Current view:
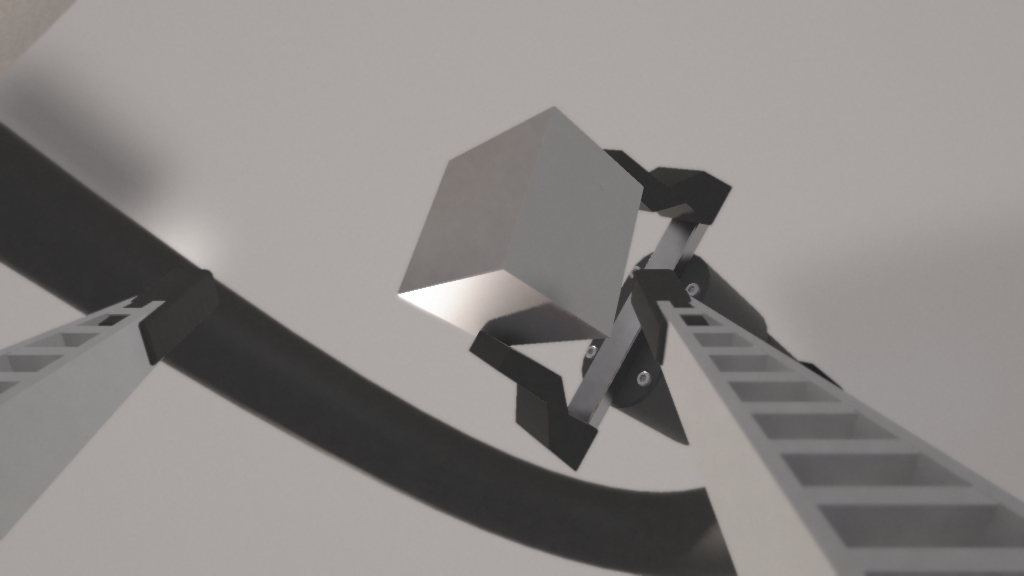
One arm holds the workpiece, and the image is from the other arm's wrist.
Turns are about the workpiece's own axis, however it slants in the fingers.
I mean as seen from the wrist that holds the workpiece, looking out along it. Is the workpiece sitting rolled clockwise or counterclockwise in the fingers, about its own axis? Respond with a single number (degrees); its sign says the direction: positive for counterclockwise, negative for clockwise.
-22

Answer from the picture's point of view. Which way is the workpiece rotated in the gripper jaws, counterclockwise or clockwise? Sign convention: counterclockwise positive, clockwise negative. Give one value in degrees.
22

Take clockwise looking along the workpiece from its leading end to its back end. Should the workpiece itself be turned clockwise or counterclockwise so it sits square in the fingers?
clockwise
